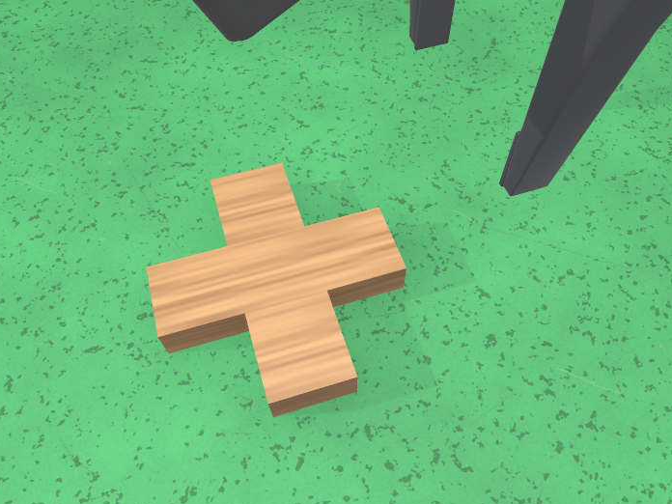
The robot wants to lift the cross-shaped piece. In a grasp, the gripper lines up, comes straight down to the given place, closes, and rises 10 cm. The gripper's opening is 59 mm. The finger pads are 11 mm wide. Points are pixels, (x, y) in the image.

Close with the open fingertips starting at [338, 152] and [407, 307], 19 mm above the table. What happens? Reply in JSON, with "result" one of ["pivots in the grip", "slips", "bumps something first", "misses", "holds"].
{"result": "misses"}
